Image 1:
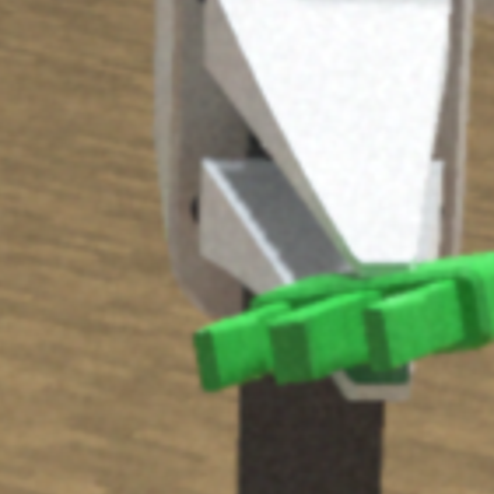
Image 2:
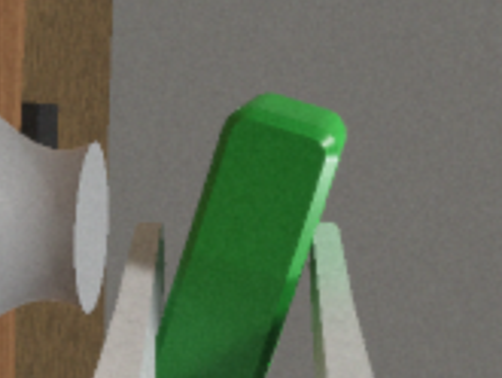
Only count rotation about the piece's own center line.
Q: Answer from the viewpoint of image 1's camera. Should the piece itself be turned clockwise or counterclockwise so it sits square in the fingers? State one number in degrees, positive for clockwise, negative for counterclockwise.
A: 16.9
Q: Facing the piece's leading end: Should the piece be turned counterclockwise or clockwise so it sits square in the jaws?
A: Clockwise
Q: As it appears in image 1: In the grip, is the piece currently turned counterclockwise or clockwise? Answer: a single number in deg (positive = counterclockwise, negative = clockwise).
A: 16.9
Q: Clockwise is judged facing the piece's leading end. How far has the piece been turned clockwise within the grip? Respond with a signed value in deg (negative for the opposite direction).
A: -16.9
